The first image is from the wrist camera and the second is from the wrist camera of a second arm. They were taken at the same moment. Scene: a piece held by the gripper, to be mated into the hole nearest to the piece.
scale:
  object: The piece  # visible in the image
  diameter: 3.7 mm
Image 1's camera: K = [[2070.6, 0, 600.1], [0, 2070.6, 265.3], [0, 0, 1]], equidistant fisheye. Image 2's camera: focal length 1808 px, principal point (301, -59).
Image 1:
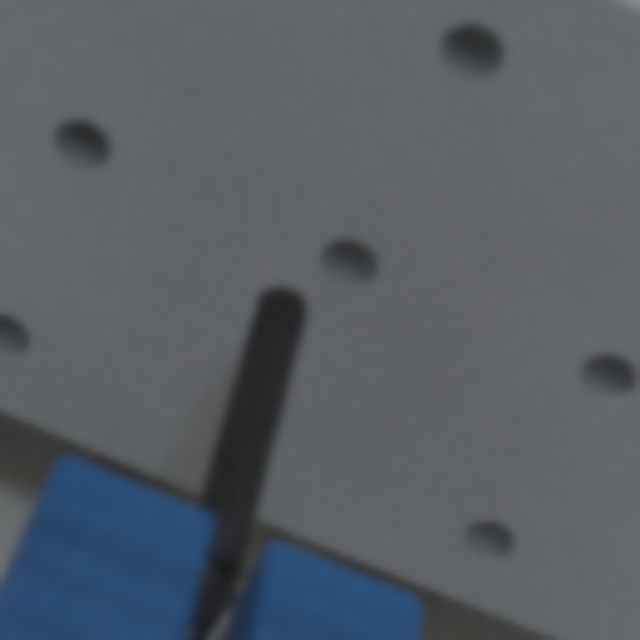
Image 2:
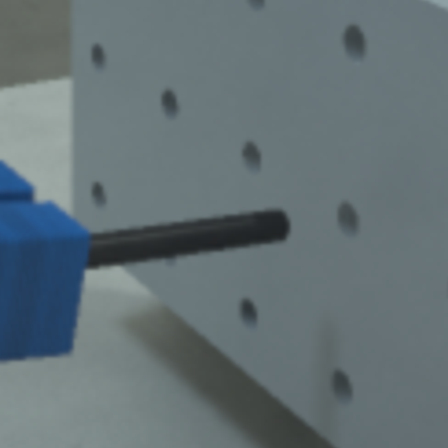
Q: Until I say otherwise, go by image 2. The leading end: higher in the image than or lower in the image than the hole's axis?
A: Higher
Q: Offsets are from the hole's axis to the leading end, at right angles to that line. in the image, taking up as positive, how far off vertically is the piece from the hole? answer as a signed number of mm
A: +1.2 mm
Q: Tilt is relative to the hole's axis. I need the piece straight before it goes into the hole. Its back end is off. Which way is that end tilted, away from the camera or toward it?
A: Toward the camera.
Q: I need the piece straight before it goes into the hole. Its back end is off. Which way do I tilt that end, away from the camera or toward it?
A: Away from the camera.
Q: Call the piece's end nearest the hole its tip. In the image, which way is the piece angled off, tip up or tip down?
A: Tip down
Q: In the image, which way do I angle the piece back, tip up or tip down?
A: Tip up
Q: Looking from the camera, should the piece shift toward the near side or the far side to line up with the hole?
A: Near side
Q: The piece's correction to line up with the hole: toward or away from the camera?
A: Toward
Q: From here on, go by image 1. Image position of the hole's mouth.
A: (349, 263)
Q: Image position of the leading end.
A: (283, 305)
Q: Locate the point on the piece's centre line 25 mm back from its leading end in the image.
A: (215, 553)
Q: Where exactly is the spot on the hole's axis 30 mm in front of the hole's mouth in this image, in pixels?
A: (265, 577)
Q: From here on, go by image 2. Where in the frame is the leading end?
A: (283, 224)
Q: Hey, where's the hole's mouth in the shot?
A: (348, 220)
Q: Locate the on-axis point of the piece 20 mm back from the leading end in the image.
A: (121, 247)
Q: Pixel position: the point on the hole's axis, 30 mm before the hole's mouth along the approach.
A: (102, 278)
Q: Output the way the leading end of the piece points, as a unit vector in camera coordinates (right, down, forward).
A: [0.84, -0.03, 0.54]
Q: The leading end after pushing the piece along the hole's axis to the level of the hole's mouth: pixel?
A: (329, 213)
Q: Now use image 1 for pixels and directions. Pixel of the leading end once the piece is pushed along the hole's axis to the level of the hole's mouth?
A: (300, 248)
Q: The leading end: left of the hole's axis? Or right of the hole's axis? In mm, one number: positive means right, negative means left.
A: -3.7
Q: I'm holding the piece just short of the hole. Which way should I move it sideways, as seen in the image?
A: Right.
